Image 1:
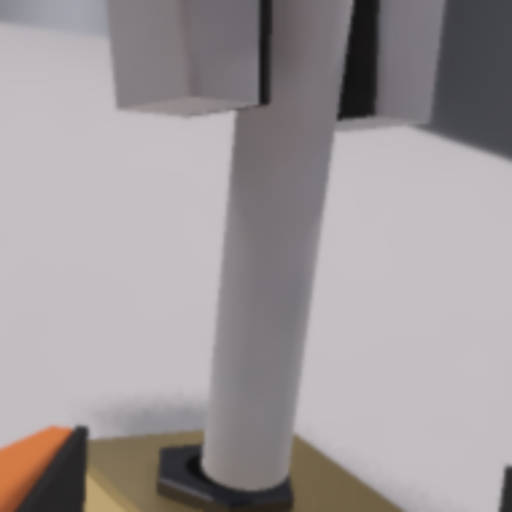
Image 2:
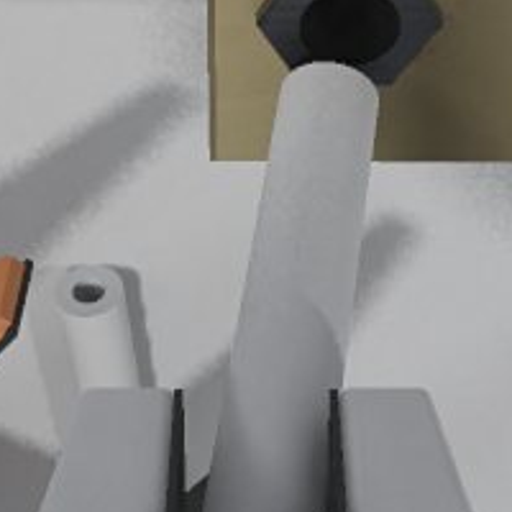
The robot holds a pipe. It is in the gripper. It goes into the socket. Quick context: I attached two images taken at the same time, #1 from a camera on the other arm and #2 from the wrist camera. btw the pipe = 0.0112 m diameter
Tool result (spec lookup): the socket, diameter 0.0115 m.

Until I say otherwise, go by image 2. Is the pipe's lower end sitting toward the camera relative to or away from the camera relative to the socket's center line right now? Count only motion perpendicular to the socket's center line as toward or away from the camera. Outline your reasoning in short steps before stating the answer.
Image 2: tip at (329, 97), socket at (349, 27)
Image 1: tip at (245, 466), socket at (226, 470)
Let g be the gap along the axis, d the offset away from image 2's camera, and s the offset to the right in image 2
s ≈ -2.8 mm
In image 2 it looks 7.7 mm out along the axis: 0.64 g + 0.77 d + 0.01 s = 7.7
In image 1 it looks 1.1 mm out along the axis: 0.91 g - 0.3 d + 0.27 s = 1.1
Solving: g = 4.2 mm, d = 6.5 mm
So: Away

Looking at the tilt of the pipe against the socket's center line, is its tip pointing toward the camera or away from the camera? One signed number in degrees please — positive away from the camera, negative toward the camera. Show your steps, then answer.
If it were straight, the pipe would be seen about 42° from end-on
It's seen about 47° from end-on
Its back end leans 47 - 42 = 5° away from the camera, so its tip points toward the camera
So: -5

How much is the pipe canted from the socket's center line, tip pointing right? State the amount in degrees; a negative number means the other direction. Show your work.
Tip at (329, 97)
50 mm back along its center line: (268, 488)
If it were straight, that would be at (348, 470)
The difference has a component of 82.3 px left
At about 10.96 px/mm, that's 82.3 / 10.96 = 7.5 mm
Its back end leans asin(7.5 / 50) = 9° that way, so its tip points right
So: 9
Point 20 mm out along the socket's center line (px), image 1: (251, 333)
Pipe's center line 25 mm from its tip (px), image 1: (265, 290)
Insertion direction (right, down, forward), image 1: [-0.18, 0.92, 0.35]
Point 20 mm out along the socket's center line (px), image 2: (358, 151)
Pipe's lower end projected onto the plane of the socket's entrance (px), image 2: (328, 73)
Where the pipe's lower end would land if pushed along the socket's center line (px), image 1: (239, 494)
